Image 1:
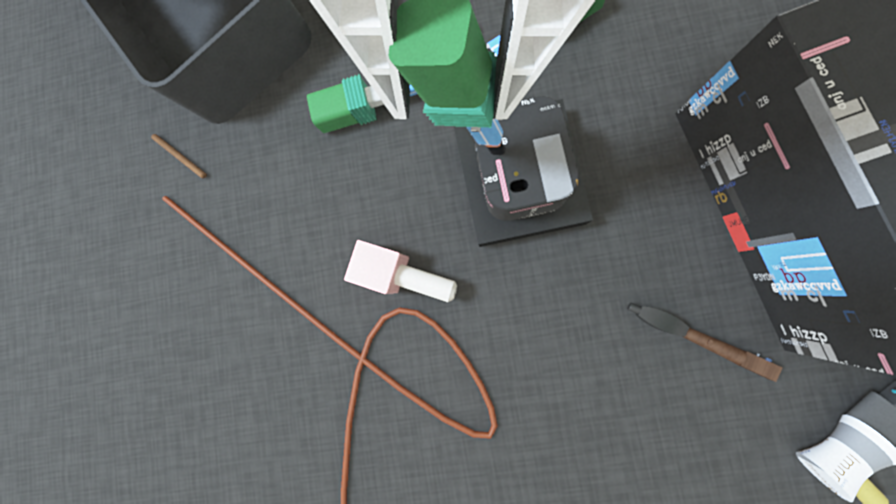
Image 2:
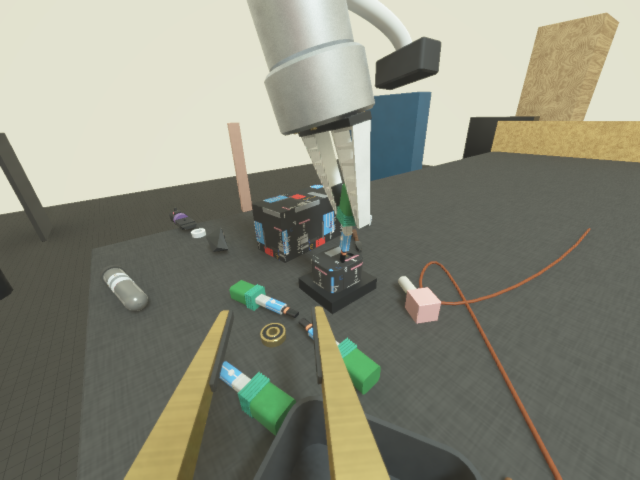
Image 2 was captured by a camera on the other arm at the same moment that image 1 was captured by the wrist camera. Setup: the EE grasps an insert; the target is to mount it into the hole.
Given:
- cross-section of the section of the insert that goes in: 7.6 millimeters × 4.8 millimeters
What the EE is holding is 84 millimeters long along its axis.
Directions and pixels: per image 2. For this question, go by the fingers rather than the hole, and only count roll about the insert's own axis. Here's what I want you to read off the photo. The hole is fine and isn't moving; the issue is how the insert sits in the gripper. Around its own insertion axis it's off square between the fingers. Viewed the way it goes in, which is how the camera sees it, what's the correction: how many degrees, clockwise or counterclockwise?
10 degrees counterclockwise

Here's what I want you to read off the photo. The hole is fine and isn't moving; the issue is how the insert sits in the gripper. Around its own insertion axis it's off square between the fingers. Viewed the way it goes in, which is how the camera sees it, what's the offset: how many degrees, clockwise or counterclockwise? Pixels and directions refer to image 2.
10 degrees clockwise

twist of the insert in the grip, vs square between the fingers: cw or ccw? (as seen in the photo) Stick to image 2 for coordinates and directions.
cw

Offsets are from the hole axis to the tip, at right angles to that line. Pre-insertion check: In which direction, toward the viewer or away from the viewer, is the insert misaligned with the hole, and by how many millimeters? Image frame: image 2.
Toward the viewer, 17 mm

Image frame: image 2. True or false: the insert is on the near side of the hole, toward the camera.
True

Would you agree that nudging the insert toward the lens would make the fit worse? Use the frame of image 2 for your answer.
Yes

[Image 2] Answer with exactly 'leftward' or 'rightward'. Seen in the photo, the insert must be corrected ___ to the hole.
rightward

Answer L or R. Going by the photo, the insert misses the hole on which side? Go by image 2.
L

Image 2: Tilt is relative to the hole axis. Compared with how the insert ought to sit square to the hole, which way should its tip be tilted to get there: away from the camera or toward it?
Toward it

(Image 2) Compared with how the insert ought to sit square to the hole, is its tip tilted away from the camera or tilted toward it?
Away from the camera

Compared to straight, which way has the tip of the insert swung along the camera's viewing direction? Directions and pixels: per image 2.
Away from the camera

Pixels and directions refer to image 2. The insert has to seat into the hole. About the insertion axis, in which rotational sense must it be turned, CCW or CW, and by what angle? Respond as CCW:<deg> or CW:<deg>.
CCW:22

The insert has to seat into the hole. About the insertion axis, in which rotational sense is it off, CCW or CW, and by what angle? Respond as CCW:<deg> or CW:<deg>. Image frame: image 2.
CW:22

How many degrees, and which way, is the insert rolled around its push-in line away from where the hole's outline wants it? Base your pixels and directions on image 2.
22° clockwise.

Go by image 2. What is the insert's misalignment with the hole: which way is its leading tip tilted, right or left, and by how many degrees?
Left, 7 degrees

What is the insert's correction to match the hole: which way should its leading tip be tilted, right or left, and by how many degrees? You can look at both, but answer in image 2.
Right, 7 degrees

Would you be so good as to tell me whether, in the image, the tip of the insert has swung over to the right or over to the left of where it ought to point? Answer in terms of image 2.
It has swung 7° over to the left.
